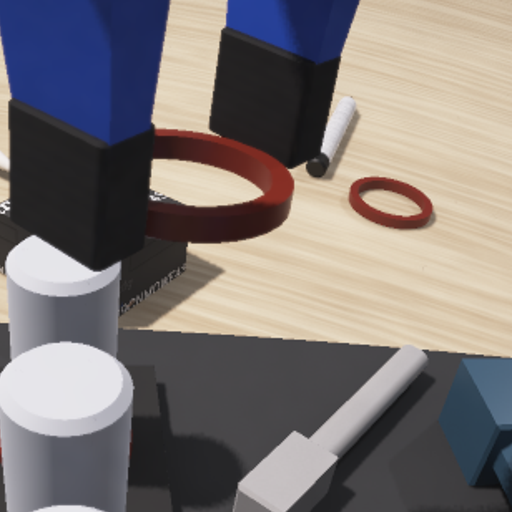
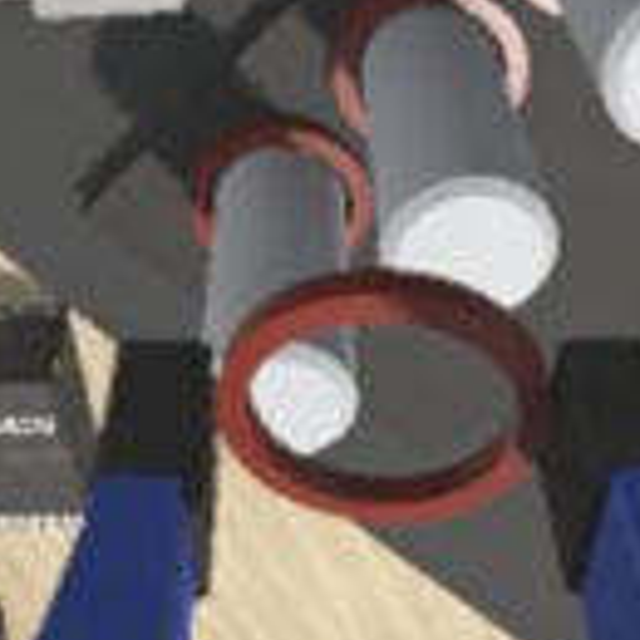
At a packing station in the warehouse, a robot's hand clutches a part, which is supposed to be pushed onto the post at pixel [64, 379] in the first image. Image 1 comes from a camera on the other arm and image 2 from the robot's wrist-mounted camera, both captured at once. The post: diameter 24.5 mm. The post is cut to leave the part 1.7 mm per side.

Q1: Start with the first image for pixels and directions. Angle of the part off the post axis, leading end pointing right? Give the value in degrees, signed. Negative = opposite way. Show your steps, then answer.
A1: Leading end at (179, 193)
10 mm back along its center line: (185, 133)
If it were straight, that would be at (184, 135)
The difference has a component of 1.8 px right
At about 6.75 px/mm, that's 1.8 / 6.75 = 0.3 mm
Its back end leans asin(0.3 / 10) = 2° that way, so its leading end points left
Final answer: -2

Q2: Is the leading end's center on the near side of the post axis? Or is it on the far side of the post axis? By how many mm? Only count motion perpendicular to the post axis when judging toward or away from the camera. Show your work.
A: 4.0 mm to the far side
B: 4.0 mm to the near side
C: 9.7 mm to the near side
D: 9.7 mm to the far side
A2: The first image: leading end at (179, 193), post at (64, 379)
The second image: leading end at (383, 391), post at (471, 259)
Let g be the gap along the axis, d the offset away from the first image's camera, and s the offset to the right in the first image
s ≈ 17.4 mm
In the first image it looks 28.8 mm out along the axis: 0.74 g + 0.67 d - 0.05 s = 28.8
In the second image it looks -11.6 mm across the axis (right is positive): -0.89 d - 0.46 s = -11.6
Solving: g = 36.4 mm, d = 4.0 mm
Final answer: A

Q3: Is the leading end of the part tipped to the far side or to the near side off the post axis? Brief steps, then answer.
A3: Leading end at (179, 193)
10 mm back along its center line: (185, 133)
If it were straight, that would be at (184, 135)
The difference has a component of 2.9 px to the far side
At about 2.89 px/mm, that's 2.9 / 2.89 = 1.0 mm
Its back end leans asin(1.0 / 10) = 6° that way, so its leading end points to the near side
Final answer: Near side
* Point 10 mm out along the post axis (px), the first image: (64, 335)
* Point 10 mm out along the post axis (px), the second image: (480, 305)
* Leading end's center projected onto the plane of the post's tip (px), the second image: (366, 197)
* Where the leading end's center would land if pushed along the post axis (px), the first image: (163, 368)
